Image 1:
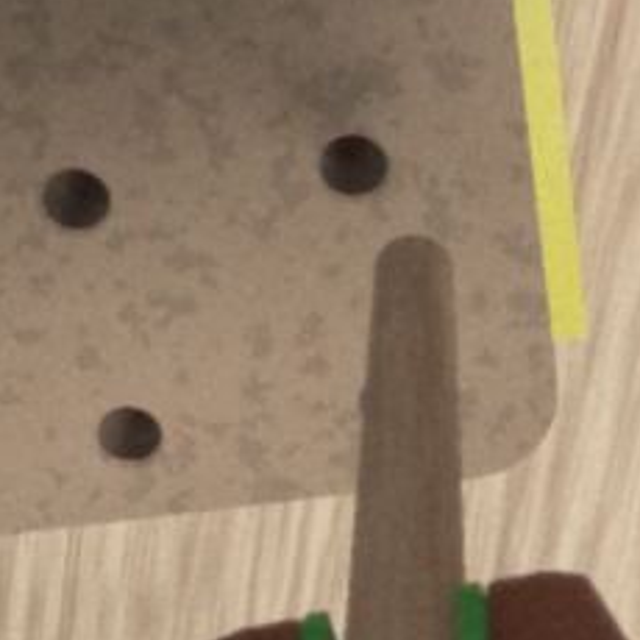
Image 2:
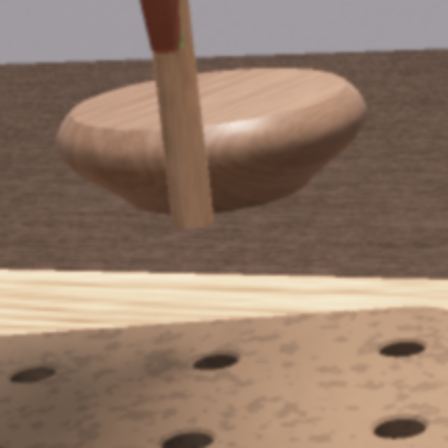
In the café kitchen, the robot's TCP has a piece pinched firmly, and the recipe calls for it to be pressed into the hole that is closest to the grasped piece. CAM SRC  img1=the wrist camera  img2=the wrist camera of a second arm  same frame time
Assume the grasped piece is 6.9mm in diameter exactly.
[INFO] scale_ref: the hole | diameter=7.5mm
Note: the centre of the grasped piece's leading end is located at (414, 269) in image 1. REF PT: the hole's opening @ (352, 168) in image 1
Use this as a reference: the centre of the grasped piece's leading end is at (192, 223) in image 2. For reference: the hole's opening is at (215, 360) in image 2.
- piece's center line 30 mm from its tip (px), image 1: (406, 615)
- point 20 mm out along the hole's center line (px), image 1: (340, 290)
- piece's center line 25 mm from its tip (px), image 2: (176, 76)
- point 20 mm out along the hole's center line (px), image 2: (201, 243)
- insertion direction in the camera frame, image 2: [0.10, 0.98, 0.15]
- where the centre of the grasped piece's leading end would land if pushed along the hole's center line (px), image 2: (207, 345)
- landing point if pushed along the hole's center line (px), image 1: (412, 141)
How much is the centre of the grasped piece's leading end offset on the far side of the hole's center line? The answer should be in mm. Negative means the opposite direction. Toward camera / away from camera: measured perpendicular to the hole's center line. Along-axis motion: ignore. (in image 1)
-3.5
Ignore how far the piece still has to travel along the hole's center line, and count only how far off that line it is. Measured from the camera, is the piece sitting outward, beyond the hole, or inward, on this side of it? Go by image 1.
Inward
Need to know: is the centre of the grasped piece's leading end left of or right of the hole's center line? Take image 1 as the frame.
right
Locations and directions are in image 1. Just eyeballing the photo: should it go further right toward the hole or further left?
It should go further left.
